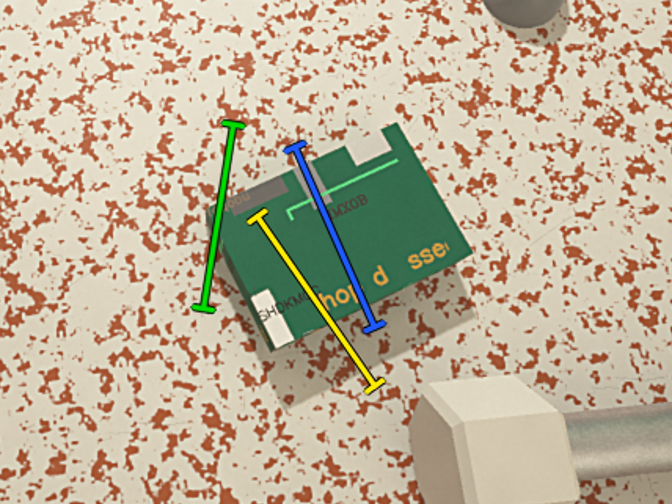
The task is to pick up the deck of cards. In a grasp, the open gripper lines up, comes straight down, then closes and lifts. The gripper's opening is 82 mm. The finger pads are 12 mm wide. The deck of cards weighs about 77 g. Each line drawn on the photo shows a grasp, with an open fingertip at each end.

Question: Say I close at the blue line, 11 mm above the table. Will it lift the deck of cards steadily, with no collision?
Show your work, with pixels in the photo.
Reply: Open fingertips: (295, 147) and (374, 327)
Way in: clear.
The fingers overlap it by 6 mm from their tips.
Width at the pads: 62 mm
Once gripped, the pads press on it about 5° from head-on.
Weight: about 77 g
Center of mass: (334, 237), 1 mm horizontally from the middle of where it's gripped
The pads can hold that.
Answer: Yes
